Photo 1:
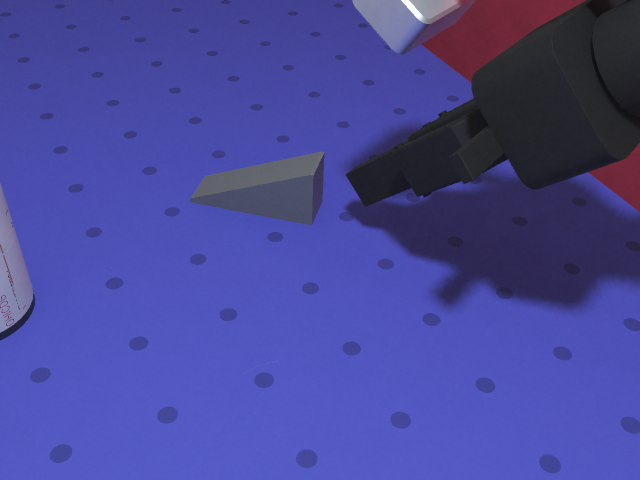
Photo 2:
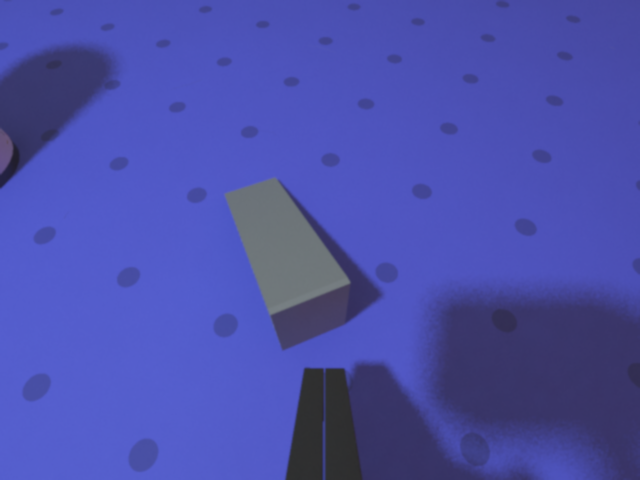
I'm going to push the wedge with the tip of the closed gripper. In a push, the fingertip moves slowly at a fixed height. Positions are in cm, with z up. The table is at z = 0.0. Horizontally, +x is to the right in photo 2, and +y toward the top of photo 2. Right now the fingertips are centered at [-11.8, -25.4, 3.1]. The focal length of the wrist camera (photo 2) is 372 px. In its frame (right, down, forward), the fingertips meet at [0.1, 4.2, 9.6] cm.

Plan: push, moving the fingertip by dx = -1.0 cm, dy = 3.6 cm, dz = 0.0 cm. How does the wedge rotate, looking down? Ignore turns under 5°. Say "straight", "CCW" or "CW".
straight

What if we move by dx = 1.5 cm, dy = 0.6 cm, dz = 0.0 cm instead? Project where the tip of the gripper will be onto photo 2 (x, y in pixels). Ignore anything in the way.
[380, 381]

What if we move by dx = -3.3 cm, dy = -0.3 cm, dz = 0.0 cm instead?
[196, 418]

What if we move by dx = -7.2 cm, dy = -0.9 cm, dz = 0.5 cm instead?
[18, 442]

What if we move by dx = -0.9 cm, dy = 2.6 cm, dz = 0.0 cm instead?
[291, 310]

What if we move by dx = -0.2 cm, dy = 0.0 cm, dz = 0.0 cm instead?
[315, 404]
